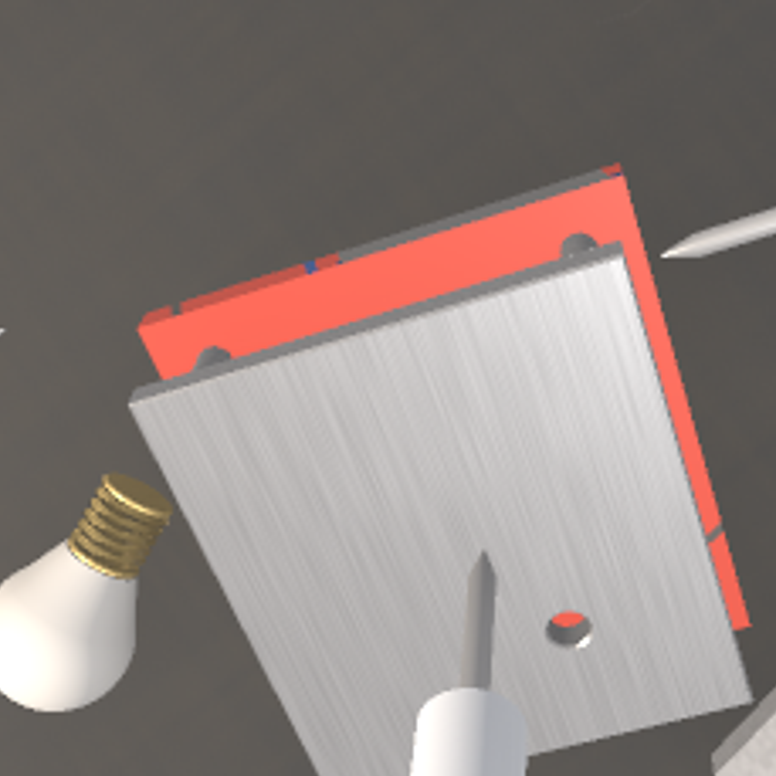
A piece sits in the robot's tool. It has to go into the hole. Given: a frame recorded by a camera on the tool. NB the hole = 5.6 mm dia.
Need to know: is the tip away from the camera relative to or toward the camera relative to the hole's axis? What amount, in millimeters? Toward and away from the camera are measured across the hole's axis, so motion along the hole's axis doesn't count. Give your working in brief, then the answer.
Tip at (484, 551), hole at (569, 630)
Gap along the axis ≈ 1.3 mm
Pushed straight in, it lands at (484, 545)
Its miss has a component of 89.2 px toward the camera
Scale that way ≈ 6.31 px/mm
Offset = 89.2 / 6.31 = 14.1 mm
Final answer: toward, 14.1 mm

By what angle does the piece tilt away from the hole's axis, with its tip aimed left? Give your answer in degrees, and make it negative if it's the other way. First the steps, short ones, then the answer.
Tip at (484, 551)
30 mm back along its center line: (471, 730)
If it were straight, that would be at (484, 710)
The difference has a component of 15.0 px left
At about 9.38 px/mm, that's 15.0 / 9.38 = 1.6 mm
Its tail end leans asin(1.6 / 30) = 3° that way, so its tip points right
Final answer: -3

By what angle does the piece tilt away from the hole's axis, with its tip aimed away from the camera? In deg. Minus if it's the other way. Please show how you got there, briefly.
Tip at (484, 551)
30 mm back along its center line: (471, 730)
If it were straight, that would be at (484, 710)
The difference has a component of 20.5 px away from the camera
At about 7.24 px/mm, that's 20.5 / 7.24 = 2.8 mm
Its tail end leans asin(2.8 / 30) = 5° that way, so its tip points toward the camera
Final answer: -5
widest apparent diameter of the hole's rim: 42 px
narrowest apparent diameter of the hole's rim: 34 px
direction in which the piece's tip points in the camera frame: [0.06, -0.56, 0.82]
